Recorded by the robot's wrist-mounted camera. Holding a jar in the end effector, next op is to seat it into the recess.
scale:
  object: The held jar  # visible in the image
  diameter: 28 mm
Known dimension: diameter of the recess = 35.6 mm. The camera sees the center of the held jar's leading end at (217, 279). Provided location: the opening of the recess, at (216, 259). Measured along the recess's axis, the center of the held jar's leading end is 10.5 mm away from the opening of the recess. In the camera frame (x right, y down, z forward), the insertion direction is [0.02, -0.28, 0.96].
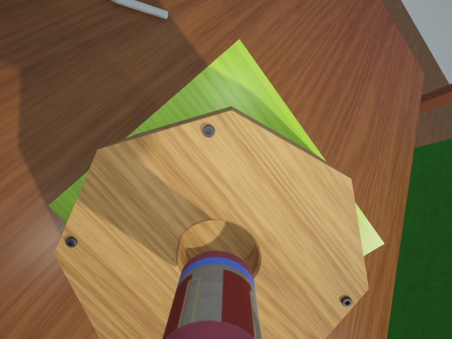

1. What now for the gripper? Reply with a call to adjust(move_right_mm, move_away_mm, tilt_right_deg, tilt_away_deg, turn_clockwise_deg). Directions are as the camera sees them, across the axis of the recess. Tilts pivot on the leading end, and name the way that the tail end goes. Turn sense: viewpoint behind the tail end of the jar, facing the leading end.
adjust(-0.8, -1.5, 0, 0, 0)
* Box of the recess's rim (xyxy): [175, 221, 258, 293]
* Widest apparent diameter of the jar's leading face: 62 px
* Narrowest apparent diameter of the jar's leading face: 52 px
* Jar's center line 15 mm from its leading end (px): (214, 311)
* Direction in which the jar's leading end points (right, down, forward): [0.02, -0.27, 0.96]
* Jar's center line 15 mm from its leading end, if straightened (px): (214, 311)
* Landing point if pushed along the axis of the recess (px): (218, 262)
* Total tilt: 0 deg
